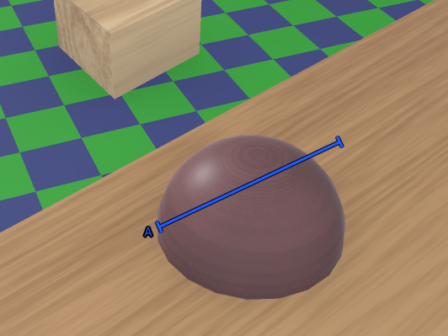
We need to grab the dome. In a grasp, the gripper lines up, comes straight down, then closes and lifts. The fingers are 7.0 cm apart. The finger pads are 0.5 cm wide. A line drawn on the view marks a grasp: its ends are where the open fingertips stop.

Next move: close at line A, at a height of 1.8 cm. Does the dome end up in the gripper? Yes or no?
No
